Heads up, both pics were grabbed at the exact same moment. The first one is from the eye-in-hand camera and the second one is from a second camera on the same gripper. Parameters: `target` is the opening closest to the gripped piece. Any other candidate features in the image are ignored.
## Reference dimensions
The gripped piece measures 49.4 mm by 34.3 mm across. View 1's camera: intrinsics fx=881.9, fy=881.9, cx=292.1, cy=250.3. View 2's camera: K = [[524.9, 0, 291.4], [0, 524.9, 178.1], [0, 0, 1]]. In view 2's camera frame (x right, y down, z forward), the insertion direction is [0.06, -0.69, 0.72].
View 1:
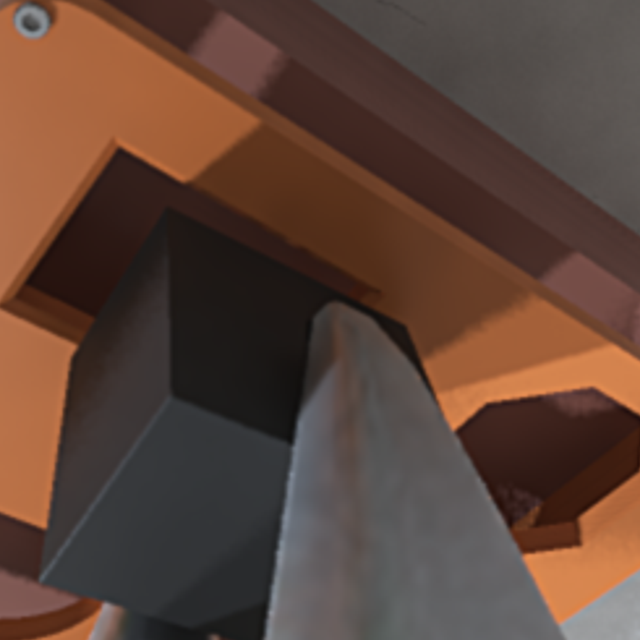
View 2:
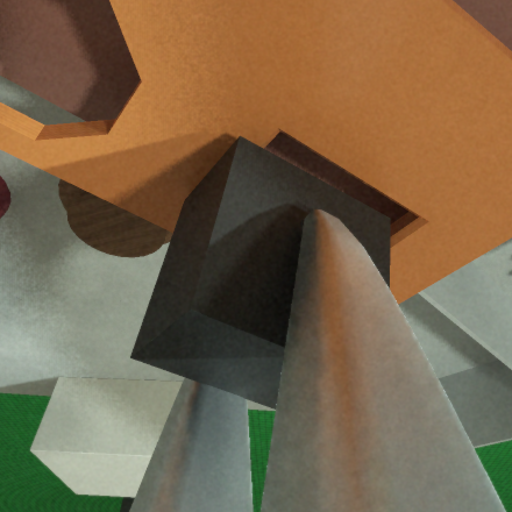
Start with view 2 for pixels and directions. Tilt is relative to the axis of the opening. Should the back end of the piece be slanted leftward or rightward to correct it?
It should be slanted rightward.
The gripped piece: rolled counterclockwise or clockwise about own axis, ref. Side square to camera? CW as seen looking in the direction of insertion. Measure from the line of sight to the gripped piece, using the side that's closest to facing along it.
clockwise
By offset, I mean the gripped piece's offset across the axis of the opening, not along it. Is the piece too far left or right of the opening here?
left
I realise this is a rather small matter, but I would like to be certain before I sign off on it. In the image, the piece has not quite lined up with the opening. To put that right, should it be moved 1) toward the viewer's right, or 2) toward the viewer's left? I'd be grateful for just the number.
1
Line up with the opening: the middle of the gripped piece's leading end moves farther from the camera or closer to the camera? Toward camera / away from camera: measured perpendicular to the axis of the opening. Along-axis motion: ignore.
farther
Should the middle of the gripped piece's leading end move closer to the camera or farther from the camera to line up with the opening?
farther
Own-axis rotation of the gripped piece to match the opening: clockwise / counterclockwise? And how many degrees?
clockwise, 3°
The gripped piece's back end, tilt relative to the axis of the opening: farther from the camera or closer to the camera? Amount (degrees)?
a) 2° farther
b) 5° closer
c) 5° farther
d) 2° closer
c
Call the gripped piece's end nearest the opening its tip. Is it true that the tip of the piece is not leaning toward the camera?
No
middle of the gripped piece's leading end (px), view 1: [241, 340]
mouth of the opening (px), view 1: [193, 300]
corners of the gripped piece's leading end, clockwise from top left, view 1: [167, 205], [405, 324], [302, 452], [70, 357]
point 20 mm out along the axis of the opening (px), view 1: [189, 378]
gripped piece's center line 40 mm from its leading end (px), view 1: [264, 507]
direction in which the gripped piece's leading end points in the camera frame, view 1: [-0.13, -0.50, 0.86]
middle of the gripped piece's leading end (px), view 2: [285, 208]
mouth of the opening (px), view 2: [313, 215]
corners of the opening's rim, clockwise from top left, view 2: [279, 136], [419, 222], [340, 277], [209, 209]
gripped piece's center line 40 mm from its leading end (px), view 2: [262, 339]
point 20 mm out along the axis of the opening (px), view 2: [311, 269]
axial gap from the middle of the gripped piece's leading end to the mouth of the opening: 0.38 cm
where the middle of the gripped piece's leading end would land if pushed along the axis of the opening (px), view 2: [286, 199]
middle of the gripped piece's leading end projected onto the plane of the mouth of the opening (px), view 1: [241, 327]
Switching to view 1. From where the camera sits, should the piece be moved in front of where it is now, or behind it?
in front
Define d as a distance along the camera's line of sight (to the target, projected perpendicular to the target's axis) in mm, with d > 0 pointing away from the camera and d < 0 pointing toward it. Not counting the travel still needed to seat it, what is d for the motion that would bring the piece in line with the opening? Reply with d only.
-6.0
